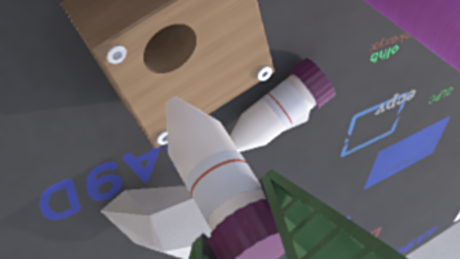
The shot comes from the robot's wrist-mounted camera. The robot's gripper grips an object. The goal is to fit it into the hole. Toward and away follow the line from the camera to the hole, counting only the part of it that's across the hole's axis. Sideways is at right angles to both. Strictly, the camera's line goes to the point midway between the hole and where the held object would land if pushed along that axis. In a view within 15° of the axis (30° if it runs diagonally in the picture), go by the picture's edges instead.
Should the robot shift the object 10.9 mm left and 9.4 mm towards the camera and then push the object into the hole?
Not yet. That move goes the wrong way. Tilt the object's back end 5° right and 4° towards the camera, pivoting on its tip. Shift the object 10.9 mm right and 9.4 mm towards the camera. Then push it straight in.
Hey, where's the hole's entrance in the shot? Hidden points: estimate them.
(170, 49)
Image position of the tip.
(172, 101)
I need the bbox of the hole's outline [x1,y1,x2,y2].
[143, 23, 196, 73]
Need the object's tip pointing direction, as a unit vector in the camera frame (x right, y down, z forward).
[-0.43, -0.79, 0.43]
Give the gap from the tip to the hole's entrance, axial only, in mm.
10.9
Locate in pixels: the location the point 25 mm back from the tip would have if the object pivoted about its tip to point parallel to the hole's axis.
(209, 150)
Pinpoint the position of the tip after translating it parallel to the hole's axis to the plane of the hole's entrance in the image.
(157, 83)
